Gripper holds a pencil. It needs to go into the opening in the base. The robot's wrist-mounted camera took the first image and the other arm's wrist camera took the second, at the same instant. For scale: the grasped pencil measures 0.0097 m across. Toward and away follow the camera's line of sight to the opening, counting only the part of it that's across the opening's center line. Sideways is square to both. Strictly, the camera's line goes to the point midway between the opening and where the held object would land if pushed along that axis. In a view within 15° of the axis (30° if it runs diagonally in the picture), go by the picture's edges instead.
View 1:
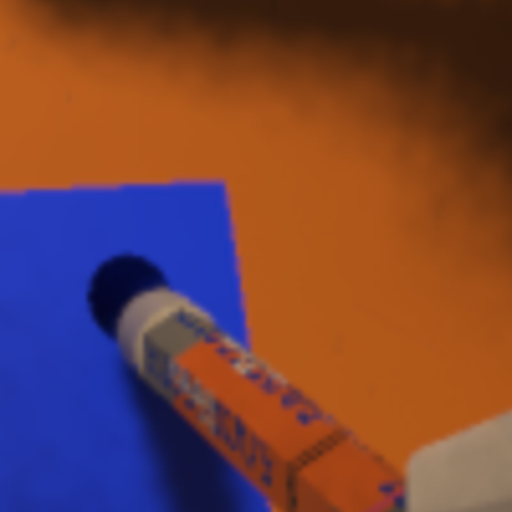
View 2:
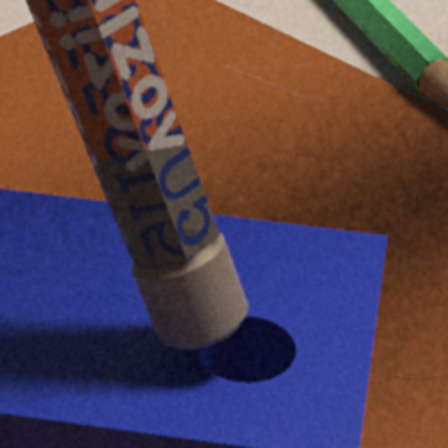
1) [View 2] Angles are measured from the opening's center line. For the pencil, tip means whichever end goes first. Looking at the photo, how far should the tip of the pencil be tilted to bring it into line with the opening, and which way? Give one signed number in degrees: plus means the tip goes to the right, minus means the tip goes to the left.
-20°
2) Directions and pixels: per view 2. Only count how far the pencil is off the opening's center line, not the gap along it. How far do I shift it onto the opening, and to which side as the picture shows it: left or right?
4 mm to the right
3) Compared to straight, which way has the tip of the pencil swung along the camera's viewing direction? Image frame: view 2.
Toward the camera
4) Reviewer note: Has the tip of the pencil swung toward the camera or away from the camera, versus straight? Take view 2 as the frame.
The tip has swung 12° toward the camera.
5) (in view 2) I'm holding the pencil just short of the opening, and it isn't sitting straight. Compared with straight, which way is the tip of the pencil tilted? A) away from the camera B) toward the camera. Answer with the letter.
B
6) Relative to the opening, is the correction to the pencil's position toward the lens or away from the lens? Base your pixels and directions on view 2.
Away from the lens
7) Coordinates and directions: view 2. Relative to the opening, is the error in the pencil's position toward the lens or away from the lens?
Toward the lens
